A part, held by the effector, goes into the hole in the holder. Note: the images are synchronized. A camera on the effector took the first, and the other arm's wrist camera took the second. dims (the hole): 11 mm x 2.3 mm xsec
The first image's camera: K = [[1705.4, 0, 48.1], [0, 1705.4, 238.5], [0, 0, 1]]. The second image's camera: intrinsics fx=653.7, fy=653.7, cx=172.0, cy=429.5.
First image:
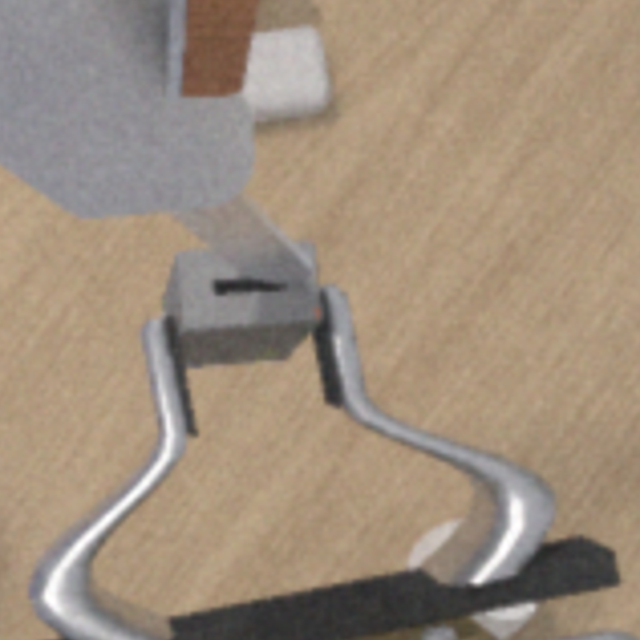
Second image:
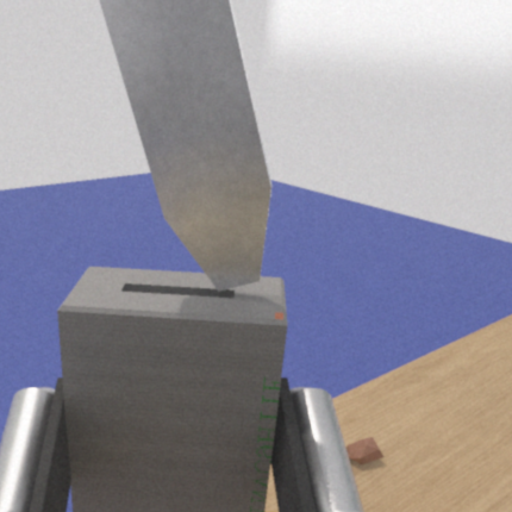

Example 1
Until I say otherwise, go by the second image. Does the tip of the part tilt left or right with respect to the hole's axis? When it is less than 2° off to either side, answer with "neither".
right
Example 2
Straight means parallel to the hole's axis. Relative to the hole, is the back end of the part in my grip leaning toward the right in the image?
No
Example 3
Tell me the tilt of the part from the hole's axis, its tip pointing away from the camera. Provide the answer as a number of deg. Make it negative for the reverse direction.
-4
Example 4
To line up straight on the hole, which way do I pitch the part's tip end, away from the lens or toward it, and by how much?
Away from the lens, 4°
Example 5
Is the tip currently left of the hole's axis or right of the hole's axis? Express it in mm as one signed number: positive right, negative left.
5.9
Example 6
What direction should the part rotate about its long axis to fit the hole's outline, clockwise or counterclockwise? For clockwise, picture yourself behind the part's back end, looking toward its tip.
counterclockwise
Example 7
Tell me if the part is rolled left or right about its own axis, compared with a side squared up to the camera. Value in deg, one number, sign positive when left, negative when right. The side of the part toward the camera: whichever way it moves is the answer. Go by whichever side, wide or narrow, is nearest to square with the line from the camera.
9
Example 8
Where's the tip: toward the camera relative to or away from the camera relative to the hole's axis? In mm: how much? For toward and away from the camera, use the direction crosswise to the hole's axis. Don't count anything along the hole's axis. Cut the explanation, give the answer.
0.0 mm
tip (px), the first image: (289, 279)
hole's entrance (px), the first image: (249, 285)
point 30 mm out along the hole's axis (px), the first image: (272, 245)
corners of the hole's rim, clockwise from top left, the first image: (212, 280), (285, 274), (286, 290), (214, 295)
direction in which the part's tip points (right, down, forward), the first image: [0.34, 0.21, 0.92]
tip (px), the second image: (239, 285)
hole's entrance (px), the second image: (178, 290)
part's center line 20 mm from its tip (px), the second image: (179, 57)
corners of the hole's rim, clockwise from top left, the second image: (124, 283), (234, 289), (234, 298), (120, 291)
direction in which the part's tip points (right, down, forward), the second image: [0.29, 0.85, 0.43]
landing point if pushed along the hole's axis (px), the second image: (238, 293)
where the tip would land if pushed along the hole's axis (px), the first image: (288, 280)
